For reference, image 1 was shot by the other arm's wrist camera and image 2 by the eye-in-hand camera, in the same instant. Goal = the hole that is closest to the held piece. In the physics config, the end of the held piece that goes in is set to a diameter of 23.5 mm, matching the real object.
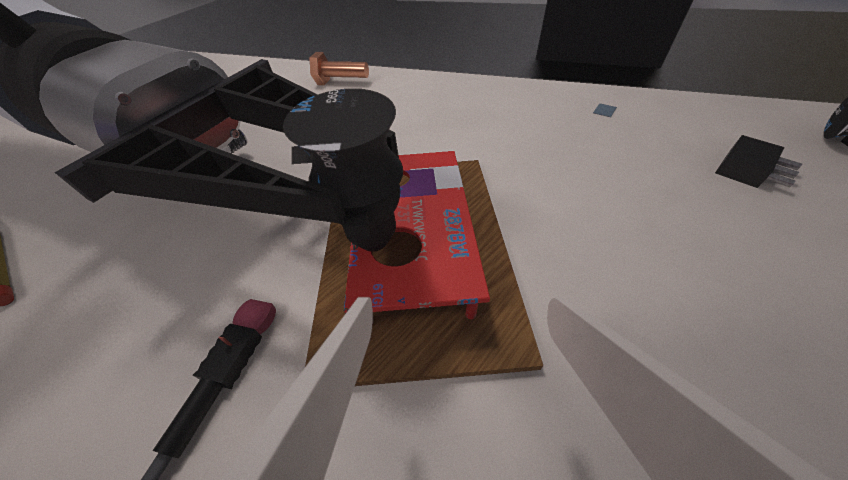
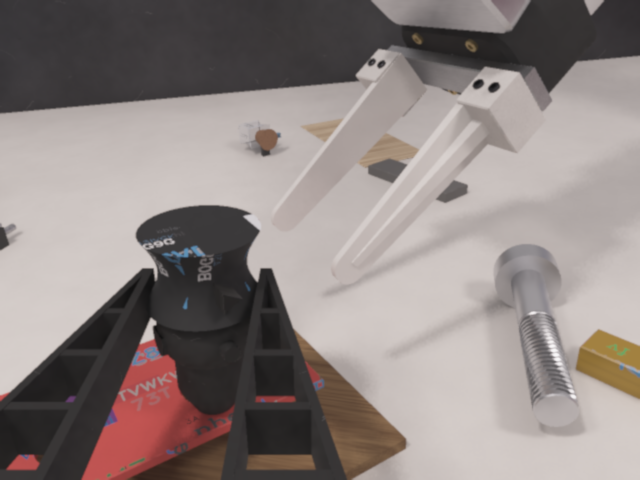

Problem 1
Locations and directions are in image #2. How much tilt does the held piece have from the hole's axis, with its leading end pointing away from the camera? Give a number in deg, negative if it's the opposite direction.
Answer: -1
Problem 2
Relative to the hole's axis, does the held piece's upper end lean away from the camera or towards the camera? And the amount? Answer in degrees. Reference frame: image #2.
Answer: 1° away
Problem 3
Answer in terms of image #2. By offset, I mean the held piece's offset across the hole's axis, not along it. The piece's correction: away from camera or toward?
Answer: Away from the camera.
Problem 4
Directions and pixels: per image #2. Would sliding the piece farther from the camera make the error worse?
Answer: No
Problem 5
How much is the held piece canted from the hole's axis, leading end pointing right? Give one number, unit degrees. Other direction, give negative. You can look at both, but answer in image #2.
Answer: -4
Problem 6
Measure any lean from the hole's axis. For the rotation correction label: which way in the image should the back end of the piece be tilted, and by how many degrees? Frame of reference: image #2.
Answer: Left, 4°
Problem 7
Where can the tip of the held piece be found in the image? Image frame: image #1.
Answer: (374,240)
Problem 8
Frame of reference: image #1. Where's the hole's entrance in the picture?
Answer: (396,245)
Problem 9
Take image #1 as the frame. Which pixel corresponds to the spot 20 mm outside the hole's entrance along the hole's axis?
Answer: (391,215)
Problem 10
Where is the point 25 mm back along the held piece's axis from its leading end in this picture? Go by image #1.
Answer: (364,203)
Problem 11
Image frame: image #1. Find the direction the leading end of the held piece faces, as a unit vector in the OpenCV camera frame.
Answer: [0.05, 0.62, 0.79]
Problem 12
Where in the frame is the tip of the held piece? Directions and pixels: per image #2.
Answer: (215,400)
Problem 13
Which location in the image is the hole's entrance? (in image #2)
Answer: (214,380)
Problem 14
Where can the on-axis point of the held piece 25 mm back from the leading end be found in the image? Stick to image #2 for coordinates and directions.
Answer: (209,340)
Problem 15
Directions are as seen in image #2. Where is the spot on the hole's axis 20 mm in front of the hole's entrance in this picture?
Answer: (206,335)
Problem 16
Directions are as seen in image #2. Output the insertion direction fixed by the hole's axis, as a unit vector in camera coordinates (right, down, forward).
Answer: [0.05, 0.89, 0.46]
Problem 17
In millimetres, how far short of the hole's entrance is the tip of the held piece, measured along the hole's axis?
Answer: 0.7 mm
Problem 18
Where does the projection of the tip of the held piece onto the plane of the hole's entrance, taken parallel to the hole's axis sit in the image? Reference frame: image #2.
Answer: (215,402)
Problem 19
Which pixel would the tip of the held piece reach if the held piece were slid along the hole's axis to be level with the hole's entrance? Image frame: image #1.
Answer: (374,241)
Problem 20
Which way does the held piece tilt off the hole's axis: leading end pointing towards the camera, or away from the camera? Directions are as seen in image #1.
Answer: away
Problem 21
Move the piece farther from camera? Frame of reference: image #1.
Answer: No
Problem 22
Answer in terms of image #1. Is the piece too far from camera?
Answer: Yes
